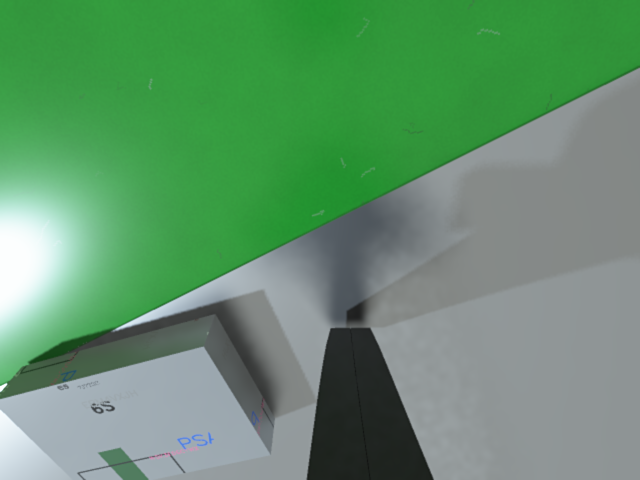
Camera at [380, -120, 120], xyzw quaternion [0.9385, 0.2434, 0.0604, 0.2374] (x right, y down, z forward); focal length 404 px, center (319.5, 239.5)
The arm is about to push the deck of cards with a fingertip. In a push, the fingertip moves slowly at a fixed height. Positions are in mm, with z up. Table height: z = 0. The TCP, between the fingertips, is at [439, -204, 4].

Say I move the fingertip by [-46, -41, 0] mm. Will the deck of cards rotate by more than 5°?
Yes.
